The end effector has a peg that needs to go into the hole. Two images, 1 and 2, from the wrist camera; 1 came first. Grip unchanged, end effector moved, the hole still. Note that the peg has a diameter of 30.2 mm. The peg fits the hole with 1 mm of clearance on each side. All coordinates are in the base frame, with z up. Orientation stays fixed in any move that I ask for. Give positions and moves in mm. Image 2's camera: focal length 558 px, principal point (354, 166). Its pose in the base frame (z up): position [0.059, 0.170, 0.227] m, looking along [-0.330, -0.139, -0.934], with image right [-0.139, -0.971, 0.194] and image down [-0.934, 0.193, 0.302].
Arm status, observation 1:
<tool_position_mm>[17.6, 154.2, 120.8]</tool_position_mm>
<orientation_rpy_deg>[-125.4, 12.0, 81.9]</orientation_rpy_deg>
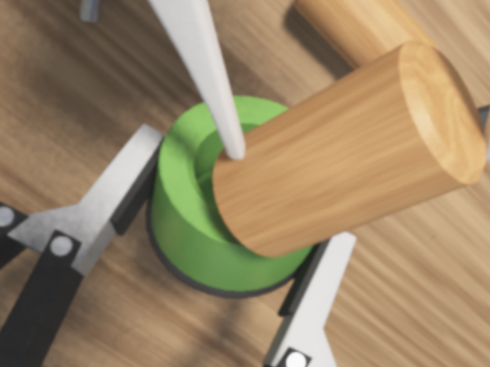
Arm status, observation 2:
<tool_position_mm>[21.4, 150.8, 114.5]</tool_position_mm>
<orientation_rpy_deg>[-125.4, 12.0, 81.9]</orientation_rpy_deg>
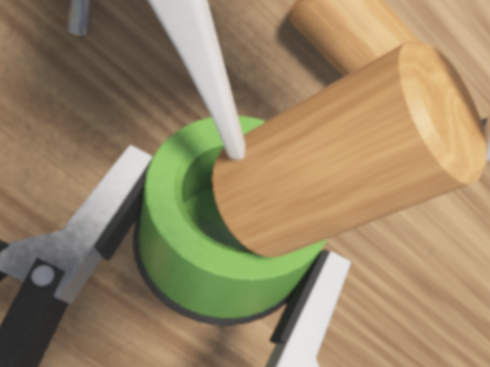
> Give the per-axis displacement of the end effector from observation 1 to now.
[3.8, -3.4, -6.3]
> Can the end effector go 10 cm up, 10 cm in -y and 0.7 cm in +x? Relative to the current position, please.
[7.0, -100.0, 100.0]
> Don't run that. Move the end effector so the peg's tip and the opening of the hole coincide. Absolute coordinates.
[20.6, 153.5, 104.3]
